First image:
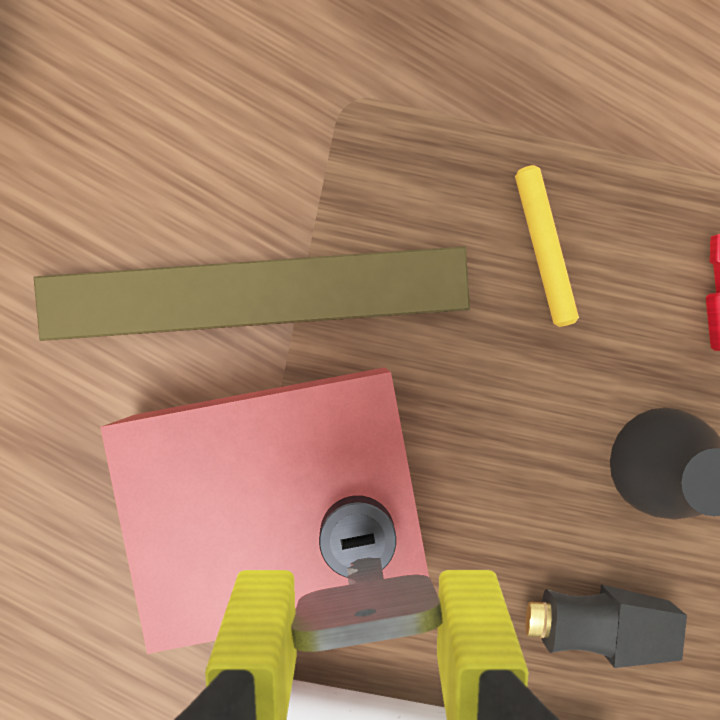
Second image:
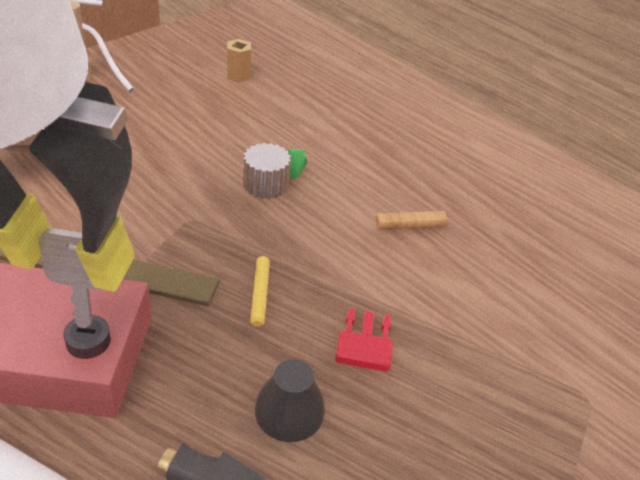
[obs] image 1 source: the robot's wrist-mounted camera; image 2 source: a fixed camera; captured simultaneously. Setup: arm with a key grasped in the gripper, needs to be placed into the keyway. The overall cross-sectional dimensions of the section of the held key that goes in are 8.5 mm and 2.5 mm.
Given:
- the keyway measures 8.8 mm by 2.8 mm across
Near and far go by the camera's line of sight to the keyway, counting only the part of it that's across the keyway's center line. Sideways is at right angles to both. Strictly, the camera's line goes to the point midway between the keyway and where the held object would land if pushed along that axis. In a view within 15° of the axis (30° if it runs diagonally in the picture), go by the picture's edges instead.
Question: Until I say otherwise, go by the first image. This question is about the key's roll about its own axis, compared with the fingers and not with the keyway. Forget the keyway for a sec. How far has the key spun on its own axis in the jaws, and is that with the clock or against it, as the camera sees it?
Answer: 9 degrees against the clock

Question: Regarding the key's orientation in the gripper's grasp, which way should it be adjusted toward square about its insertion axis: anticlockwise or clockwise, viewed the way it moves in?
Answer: Clockwise

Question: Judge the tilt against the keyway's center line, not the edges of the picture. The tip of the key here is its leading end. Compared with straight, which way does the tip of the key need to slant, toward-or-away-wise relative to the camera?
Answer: Toward the camera

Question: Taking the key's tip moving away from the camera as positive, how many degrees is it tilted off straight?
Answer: 6°

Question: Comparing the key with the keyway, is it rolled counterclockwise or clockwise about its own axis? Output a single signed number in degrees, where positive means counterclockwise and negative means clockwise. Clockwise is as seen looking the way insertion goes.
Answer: -2

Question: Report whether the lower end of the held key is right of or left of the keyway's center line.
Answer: Right

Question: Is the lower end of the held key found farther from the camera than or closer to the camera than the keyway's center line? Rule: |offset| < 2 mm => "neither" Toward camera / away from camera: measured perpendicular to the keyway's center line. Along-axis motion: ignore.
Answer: Farther

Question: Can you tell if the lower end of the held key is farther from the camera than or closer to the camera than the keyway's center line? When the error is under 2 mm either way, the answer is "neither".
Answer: Farther

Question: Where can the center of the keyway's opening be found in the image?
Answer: [357, 541]

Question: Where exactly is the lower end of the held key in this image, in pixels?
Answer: [364, 563]

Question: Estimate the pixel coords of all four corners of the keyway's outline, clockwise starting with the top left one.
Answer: [340, 539], [373, 533], [375, 543], [342, 549]

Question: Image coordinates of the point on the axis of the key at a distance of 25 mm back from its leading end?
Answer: [365, 589]

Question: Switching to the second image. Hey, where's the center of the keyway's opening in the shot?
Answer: [86, 330]

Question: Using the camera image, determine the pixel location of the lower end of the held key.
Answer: [83, 325]

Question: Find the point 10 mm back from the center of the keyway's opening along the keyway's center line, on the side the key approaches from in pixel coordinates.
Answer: [83, 316]

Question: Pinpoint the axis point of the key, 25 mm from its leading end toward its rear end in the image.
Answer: [77, 284]

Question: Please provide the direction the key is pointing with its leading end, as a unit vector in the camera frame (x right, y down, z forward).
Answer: [-0.12, 0.79, 0.60]

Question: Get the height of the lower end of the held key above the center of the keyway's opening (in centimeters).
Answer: 0.8

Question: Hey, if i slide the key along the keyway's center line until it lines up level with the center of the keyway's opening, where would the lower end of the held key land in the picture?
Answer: [85, 336]

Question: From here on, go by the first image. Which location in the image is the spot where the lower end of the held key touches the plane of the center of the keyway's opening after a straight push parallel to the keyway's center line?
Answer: [363, 553]
